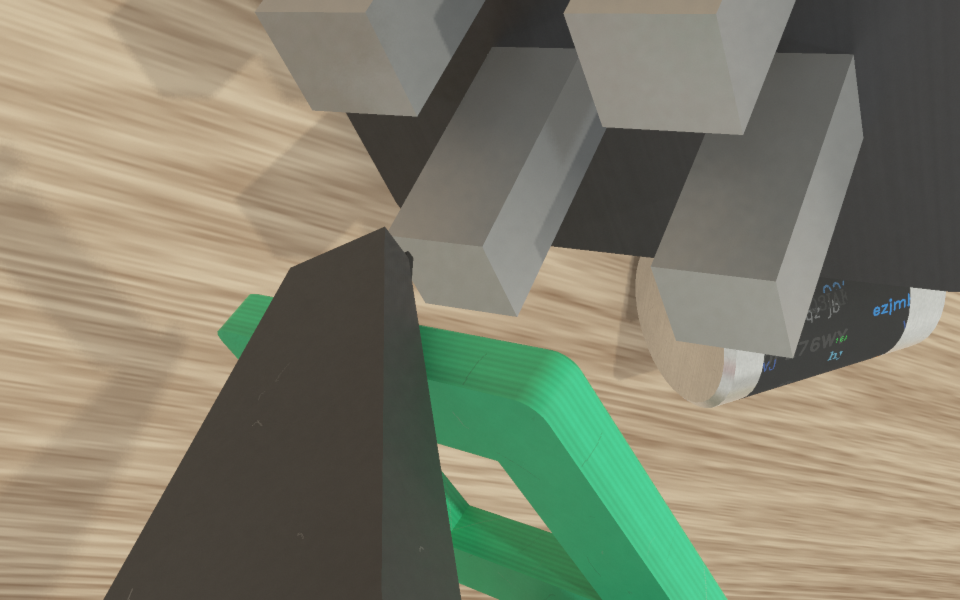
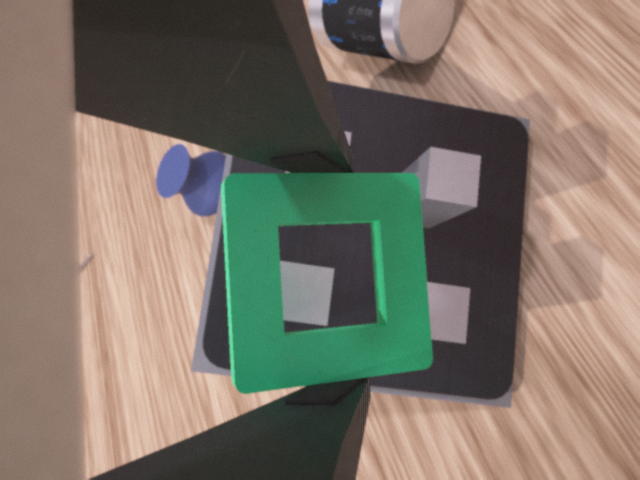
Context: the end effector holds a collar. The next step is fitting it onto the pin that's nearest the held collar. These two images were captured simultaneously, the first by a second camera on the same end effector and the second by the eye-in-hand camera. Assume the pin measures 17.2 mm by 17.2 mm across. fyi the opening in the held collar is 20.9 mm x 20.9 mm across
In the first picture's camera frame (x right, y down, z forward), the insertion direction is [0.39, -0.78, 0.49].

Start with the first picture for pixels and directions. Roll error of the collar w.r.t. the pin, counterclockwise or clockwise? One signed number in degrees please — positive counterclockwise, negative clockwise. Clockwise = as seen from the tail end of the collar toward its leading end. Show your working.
Across its leading end, its midline runs from [382, 315] to [587, 585]
Matched to the pin, that would run from [420, 326] to [553, 571]
So it's rolled about 12° counterclockwise
=> 12

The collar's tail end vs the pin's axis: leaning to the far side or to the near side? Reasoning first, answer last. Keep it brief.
Leading end at [496, 464]
10 mm back along its center line: [434, 555]
If it were straight, that would be at [451, 564]
The difference has a component of 1.7 px to the far side
At about 3.47 px/mm, that's 1.7 / 3.47 = 0.5 mm
Its tail end leans asin(0.5 / 10) = 3° that way, so its leading end points to the near side
=> Far side

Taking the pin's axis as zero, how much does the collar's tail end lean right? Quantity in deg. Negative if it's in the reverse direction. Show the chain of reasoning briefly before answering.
Leading end at [496, 464]
10 mm back along its center line: [434, 555]
If it were straight, that would be at [451, 564]
The difference has a component of 19.4 px left
At about 11.63 px/mm, that's 19.4 / 11.63 = 1.7 mm
Its tail end leans asin(1.7 / 10) = 10° that way, so its leading end points right
=> -10

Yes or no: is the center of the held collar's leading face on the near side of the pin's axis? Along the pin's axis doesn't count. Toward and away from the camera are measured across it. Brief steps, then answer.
Leading end at [496, 464], pin at [654, 75]
Gap along the axis ≈ 49.2 mm
Pushed straight on, it lands at [665, 86]
Its miss has a component of 5.8 px to the far side
Scale that way ≈ 6.28 px/mm
Offset = 5.8 / 6.28 = 0.9 mm
=> No
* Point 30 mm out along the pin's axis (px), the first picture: [557, 287]
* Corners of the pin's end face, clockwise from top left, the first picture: [563, 13], [716, 14], [743, 135], [602, 127]
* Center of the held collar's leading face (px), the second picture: [326, 275]
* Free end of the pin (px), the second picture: [302, 293]
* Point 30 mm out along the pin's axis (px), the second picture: [316, 288]
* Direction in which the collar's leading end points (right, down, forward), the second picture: [-0.30, 0.07, 0.95]
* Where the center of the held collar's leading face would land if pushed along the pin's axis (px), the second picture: [300, 287]
